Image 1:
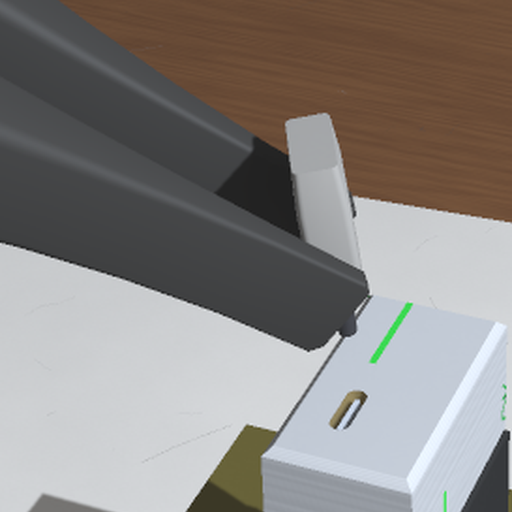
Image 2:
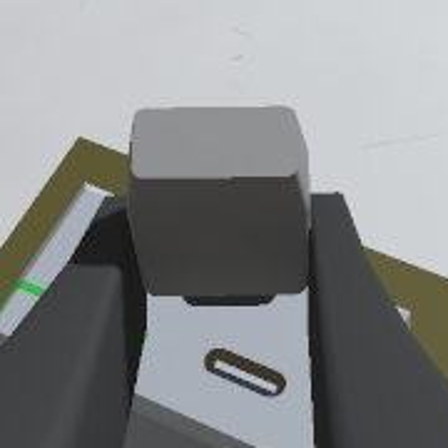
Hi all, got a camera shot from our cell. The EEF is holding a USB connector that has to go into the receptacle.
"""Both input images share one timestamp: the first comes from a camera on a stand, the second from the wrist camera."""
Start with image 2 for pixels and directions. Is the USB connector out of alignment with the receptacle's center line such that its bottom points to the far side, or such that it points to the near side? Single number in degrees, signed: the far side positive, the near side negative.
+9

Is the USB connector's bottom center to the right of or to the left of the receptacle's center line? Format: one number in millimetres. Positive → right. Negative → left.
0

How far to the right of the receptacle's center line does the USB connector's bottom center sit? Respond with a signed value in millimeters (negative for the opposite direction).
0

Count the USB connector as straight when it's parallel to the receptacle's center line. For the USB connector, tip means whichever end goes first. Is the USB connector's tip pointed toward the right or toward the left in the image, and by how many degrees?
Toward the left, 3°

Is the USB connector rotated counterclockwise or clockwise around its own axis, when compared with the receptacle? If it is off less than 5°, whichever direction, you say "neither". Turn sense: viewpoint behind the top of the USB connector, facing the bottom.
counterclockwise
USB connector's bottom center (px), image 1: [345, 317]
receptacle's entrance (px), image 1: [348, 409]
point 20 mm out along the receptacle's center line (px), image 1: [345, 285]
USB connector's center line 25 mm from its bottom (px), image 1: [314, 163]
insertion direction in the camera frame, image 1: [0.03, 0.88, 0.47]
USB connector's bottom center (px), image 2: [229, 293]
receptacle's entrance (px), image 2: [244, 372]
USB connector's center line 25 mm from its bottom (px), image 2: [216, 162]
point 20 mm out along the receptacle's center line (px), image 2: [221, 264]
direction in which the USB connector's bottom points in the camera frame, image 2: [0.02, 0.45, 0.89]
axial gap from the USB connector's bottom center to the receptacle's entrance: 15 mm
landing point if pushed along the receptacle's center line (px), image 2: [245, 372]
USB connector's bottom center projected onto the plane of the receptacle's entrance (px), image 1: [348, 410]

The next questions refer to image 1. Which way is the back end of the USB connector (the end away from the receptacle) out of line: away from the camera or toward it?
Toward it
